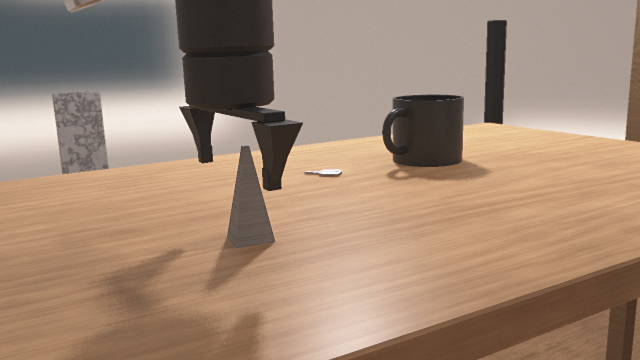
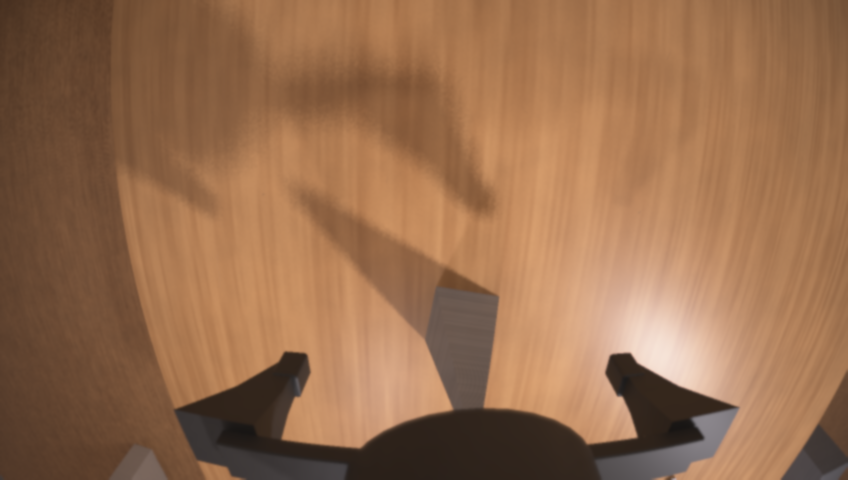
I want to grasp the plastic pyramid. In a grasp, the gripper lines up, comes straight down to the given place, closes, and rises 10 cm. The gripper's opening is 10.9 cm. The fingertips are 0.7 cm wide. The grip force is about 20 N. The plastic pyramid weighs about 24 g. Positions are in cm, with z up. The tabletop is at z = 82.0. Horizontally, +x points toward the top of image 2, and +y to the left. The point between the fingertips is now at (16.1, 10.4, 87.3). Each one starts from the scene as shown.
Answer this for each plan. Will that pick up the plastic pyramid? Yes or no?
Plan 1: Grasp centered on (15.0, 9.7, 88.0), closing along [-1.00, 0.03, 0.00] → Yes
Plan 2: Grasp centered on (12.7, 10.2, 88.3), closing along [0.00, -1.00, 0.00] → No
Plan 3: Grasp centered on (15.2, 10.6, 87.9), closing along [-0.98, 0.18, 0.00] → Yes
